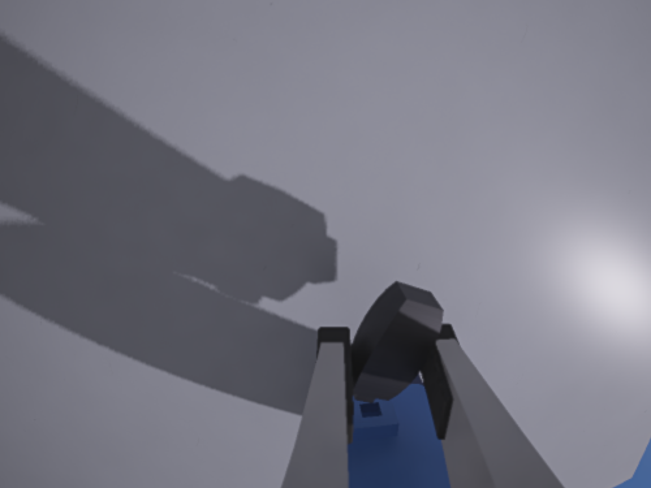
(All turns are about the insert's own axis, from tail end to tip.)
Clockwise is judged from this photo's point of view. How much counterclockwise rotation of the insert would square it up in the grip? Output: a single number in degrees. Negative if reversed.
-9
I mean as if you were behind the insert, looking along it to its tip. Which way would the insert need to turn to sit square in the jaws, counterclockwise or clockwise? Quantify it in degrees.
9° clockwise
